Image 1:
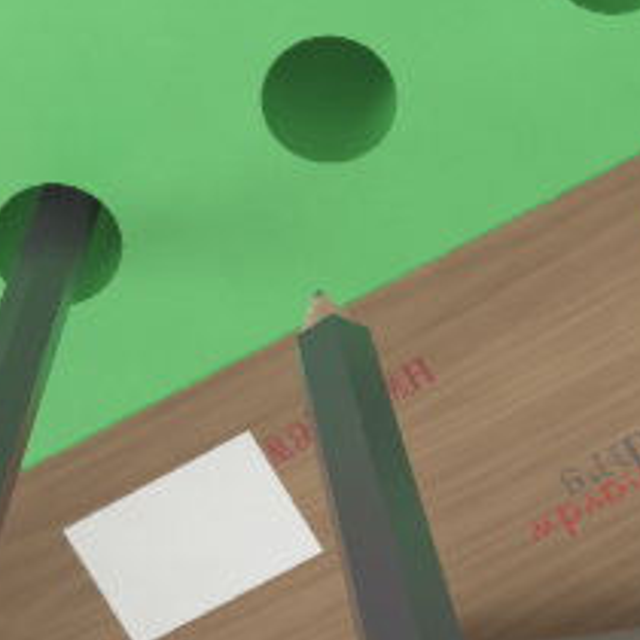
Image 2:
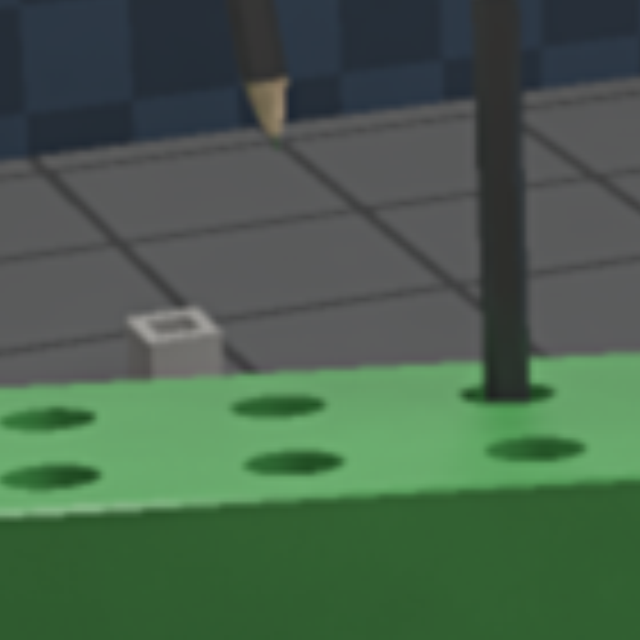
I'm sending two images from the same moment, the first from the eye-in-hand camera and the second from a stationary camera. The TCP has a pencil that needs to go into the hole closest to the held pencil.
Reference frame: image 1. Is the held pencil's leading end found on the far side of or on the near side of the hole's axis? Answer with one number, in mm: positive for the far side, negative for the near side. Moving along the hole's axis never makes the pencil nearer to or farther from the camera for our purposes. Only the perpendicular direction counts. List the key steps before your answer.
Image 1: leading end at (318,293), hole at (329,100)
Image 2: leading end at (277,151), hole at (278,406)
Let g be the gap along the axis, d the offset away from image 1's camera, and s the offset to the right in image 1
s ≈ 0.1 mm
In image 1 it looks 17.3 mm out along the axis: 0.37 g + 0.93 d = 17.3
In image 2 it looks 38.2 mm out along the axis: 0.97 g + 0.2 d + 0.12 s = 38.2
Solving: g = 38.7 mm, d = 3.2 mm
So: 3.2
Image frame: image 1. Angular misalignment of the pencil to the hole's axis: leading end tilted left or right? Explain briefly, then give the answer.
Leading end at (318,293)
30 mm back along its center line: (366,474)
If it were straight, that would be at (307,476)
The difference has a component of 58.5 px right
At about 13.12 px/mm, that's 58.5 / 13.12 = 4.5 mm
Its rear end leans asin(4.5 / 30) = 9° that way, so its leading end points left
So: Left
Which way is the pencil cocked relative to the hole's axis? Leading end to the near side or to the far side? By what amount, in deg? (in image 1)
Far side, 1°
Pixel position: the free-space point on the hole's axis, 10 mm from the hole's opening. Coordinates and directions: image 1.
(326,136)
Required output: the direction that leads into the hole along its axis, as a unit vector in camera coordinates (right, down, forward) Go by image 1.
[0.02, -0.25, 0.97]
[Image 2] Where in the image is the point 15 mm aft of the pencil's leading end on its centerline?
(259,52)
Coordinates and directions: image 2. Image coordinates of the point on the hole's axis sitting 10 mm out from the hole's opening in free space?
(275,342)
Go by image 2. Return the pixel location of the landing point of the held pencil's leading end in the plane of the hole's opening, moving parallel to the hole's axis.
(288,401)
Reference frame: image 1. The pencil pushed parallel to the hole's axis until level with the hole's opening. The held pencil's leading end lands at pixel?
(328,127)
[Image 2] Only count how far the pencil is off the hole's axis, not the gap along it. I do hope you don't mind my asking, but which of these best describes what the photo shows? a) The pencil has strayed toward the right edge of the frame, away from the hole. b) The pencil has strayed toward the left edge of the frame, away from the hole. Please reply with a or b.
a
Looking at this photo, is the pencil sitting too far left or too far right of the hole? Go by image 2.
It's sitting too far right.
